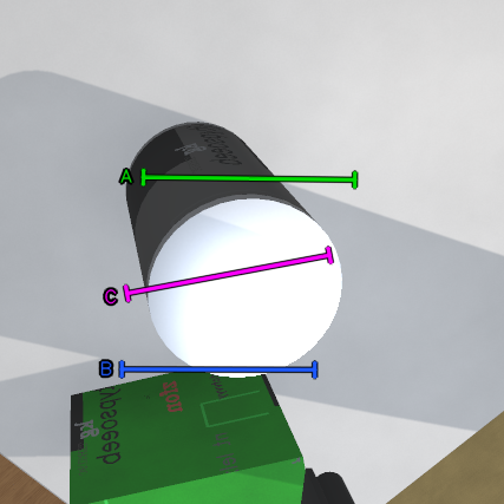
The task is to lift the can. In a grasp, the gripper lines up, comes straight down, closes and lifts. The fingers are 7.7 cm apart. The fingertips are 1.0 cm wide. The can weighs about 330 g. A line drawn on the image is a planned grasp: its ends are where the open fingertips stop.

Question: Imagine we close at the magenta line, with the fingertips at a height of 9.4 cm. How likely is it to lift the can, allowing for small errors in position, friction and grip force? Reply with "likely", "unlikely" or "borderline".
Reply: likely
